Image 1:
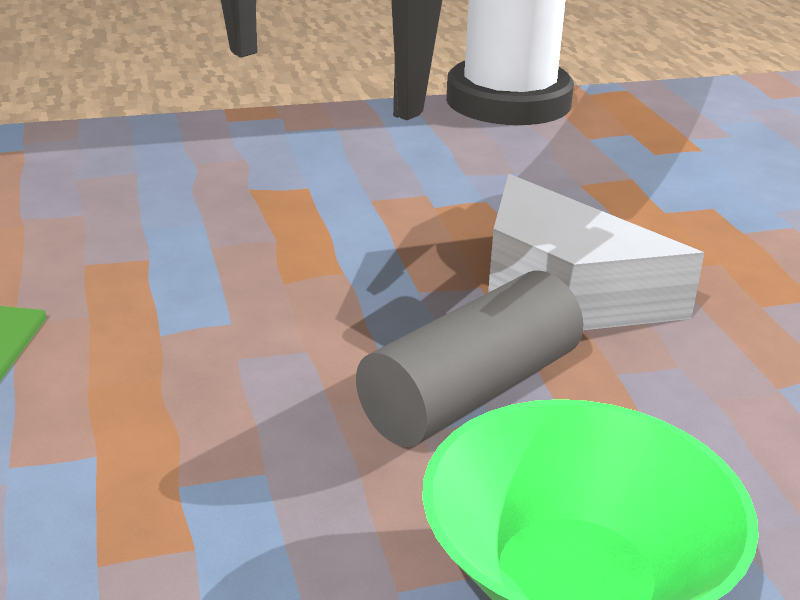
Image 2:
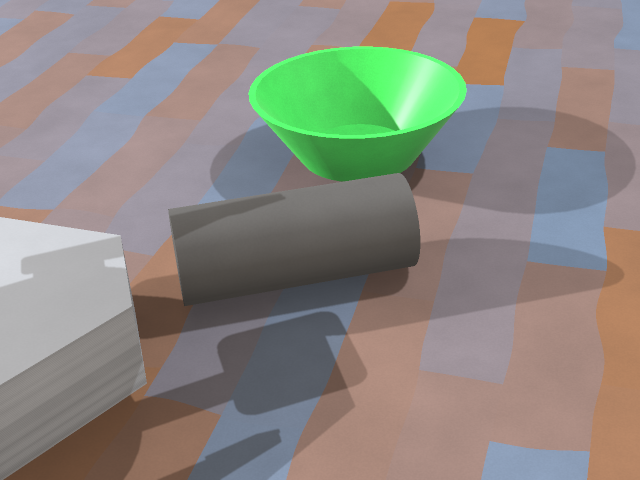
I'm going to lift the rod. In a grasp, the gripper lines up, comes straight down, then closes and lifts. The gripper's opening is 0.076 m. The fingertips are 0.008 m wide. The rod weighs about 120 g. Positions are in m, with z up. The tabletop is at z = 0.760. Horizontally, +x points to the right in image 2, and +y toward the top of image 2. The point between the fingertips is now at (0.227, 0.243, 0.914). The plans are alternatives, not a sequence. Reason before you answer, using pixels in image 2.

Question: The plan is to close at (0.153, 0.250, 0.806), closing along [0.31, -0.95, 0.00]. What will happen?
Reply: Open fingertips: (262, 146) and (313, 231)
Their height above the table: 0.046 m
Way in: clear.
Between the pads: nothing. They close 0.004 m short of it.
Answer: The fingers miss it, and close on air.

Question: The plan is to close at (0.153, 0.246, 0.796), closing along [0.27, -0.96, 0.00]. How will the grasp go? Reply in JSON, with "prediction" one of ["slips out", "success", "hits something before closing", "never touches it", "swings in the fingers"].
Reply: Open fingertips: (264, 169) and (308, 259)
Their height above the table: 0.036 m
Way in: clear.
The fingers overlap it by 0.006 m from their tips.
They meet a corner or a slope.
That's too steep for friction to hold.
Answer: {"prediction": "slips out"}

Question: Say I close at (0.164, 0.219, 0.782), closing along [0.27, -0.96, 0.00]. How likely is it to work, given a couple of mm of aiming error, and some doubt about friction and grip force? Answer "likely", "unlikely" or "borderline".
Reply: Open fingertips: (288, 226) and (338, 330)
Their height above the table: 0.022 m
Way in: a finger hits the rod at (278, 192).
Answer: unlikely
